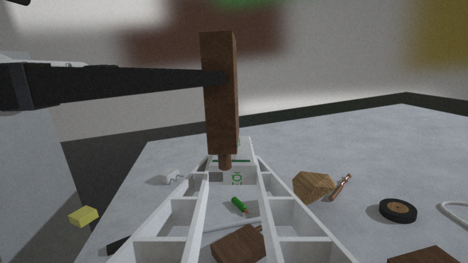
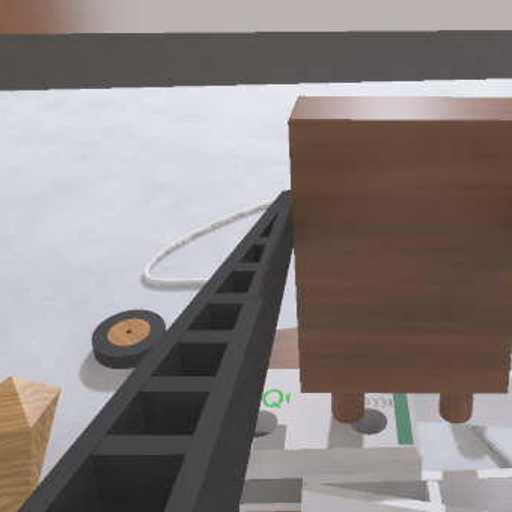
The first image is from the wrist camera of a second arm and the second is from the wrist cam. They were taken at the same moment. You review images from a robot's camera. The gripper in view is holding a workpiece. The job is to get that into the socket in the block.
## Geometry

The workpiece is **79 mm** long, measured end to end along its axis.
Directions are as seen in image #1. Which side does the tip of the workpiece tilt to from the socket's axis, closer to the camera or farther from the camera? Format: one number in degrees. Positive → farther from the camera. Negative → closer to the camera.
-1.4
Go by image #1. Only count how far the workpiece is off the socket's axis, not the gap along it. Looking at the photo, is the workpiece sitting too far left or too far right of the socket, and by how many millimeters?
Too far right, 1.3 mm
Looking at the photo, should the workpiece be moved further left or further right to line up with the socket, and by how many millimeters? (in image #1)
Further left, 1.3 mm
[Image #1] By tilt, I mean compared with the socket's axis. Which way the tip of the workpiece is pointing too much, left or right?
It points too much to the right.
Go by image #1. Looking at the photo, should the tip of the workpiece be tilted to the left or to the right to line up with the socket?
To the left.
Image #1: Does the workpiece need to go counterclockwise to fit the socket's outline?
Yes
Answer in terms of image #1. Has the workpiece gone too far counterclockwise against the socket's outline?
No
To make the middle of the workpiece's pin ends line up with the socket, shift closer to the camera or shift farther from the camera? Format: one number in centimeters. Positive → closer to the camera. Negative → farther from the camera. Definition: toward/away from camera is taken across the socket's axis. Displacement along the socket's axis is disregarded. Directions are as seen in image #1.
-2.15
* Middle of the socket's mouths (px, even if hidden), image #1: x=224, y=149
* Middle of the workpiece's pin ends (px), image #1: x=226, y=160
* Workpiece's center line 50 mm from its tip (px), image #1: x=222, y=85
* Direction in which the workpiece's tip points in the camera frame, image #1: [0.04, 0.96, 0.26]
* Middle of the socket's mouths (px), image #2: x=314, y=422
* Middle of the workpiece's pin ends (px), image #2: x=401, y=413
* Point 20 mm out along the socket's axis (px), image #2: x=313, y=352
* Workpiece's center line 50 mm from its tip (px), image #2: x=406, y=233
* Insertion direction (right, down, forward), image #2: [-0.03, 0.95, 0.32]
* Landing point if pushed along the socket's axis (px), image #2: x=401, y=414
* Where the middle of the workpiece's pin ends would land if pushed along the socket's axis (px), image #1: x=226, y=160
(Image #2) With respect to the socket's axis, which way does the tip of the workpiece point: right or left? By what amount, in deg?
Right, 1.2°
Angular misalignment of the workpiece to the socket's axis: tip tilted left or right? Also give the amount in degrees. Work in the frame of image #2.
Right, 1.2°
